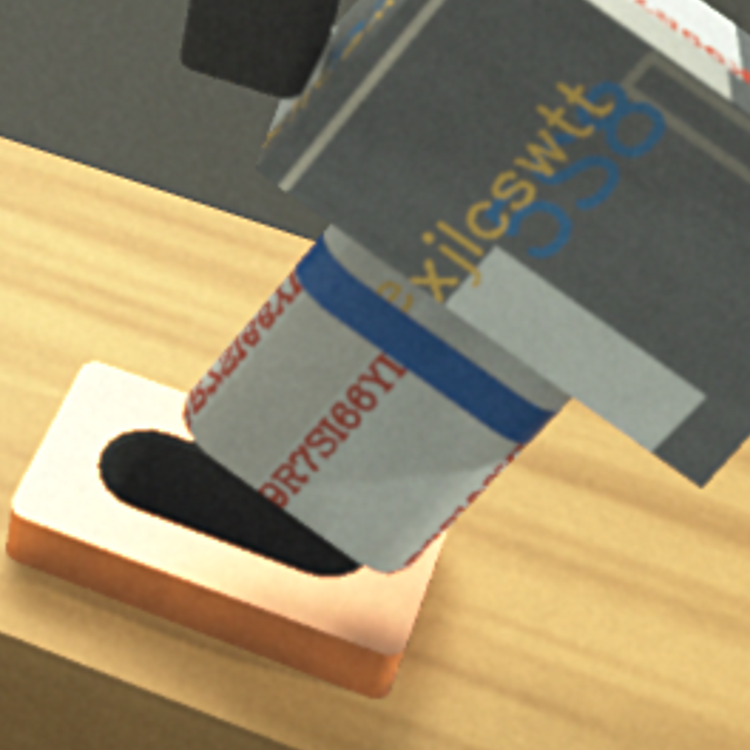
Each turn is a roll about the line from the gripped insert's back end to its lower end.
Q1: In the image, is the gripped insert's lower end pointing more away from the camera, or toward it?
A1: away
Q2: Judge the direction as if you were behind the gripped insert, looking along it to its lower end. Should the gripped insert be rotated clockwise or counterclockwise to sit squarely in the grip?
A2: clockwise
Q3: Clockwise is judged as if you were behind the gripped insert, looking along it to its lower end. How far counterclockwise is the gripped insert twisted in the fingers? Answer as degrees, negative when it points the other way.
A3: 6
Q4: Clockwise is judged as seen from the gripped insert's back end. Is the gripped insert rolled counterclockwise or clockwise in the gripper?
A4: counterclockwise
